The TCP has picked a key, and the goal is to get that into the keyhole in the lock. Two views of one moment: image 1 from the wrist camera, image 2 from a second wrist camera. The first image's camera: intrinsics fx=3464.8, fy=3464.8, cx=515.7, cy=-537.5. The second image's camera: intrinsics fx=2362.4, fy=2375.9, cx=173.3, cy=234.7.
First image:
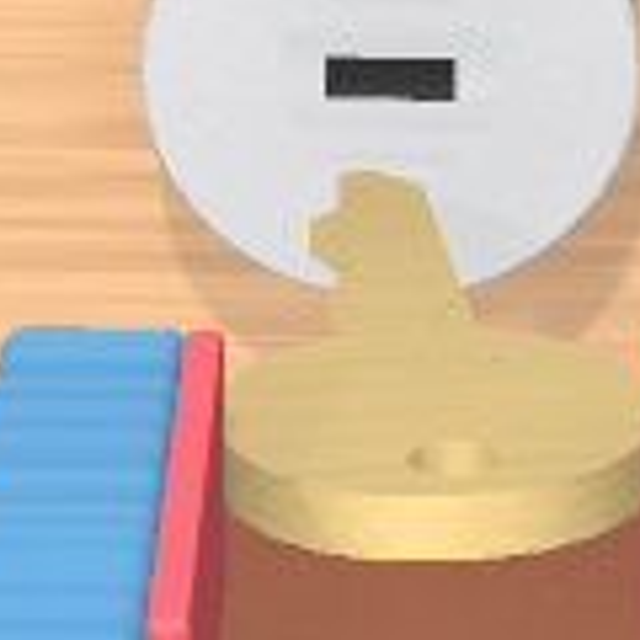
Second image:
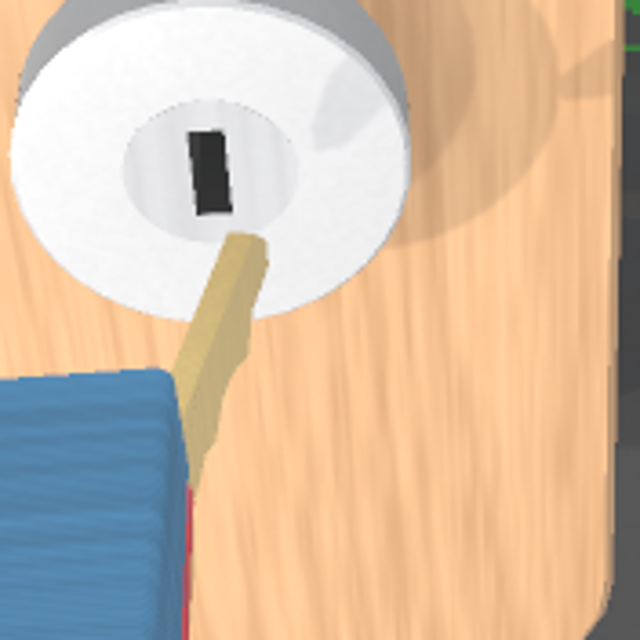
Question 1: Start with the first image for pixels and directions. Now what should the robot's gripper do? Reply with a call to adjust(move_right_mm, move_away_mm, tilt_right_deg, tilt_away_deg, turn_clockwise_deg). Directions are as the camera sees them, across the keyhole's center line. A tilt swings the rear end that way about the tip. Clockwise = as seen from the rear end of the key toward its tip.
adjust(1.7, -3.1, -7, 11, 1)
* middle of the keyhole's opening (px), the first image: (391, 78)
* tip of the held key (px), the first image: (355, 188)
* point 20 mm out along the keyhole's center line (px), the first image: (384, 256)
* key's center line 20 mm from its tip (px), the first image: (396, 313)
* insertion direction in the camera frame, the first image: [-0.02, -0.29, 0.96]
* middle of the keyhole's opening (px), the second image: (210, 172)
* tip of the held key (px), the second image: (254, 252)
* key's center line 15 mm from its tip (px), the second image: (207, 373)
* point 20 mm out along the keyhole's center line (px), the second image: (203, 356)
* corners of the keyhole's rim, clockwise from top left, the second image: (186, 131), (223, 129), (232, 213), (196, 215)
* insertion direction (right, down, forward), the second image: [0.03, -0.62, 0.78]
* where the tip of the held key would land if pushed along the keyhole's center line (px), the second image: (255, 189)
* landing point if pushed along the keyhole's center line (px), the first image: (359, 126)
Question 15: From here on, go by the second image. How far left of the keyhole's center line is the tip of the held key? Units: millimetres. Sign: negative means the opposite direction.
-3.3
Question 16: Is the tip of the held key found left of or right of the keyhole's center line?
right
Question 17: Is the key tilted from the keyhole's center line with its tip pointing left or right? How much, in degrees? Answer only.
right, 11°
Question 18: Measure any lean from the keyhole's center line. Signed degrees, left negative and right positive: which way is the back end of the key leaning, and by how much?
-11°
